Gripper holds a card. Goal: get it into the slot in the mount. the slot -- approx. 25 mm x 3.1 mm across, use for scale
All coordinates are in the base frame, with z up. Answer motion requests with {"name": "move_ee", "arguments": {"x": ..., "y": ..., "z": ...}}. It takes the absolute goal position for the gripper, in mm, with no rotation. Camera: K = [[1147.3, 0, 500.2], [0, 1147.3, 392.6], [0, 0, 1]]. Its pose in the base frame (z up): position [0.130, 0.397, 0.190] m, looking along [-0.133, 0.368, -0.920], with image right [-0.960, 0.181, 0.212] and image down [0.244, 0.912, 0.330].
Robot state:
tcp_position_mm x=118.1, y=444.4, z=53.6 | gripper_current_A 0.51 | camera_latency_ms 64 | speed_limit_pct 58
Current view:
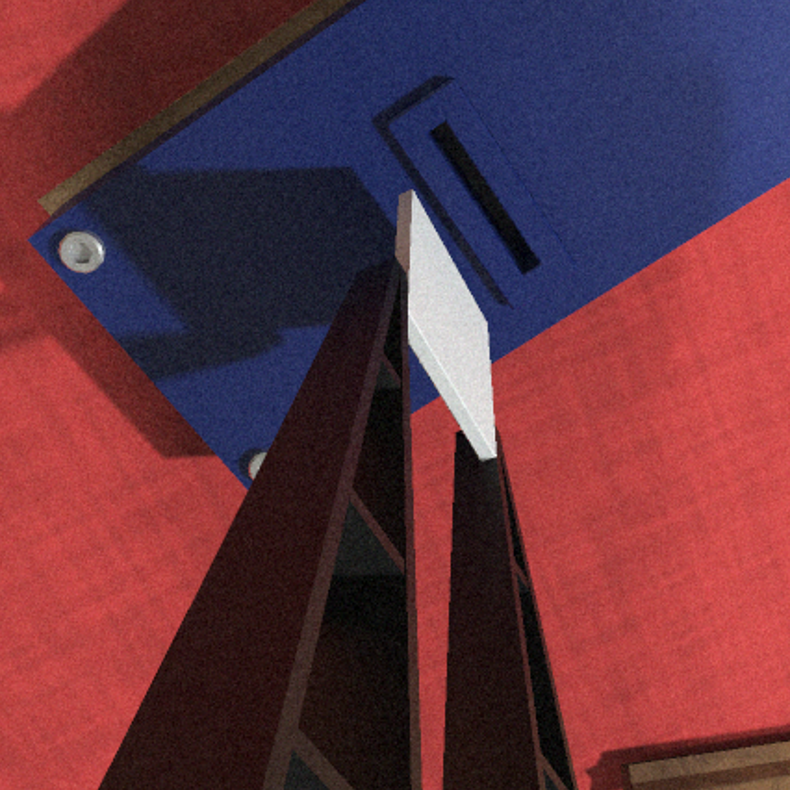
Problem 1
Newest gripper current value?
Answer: 0.51 A
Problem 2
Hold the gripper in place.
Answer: {"name": "move_ee", "arguments": {"x": 118.1, "y": 444.4, "z": 53.6}}
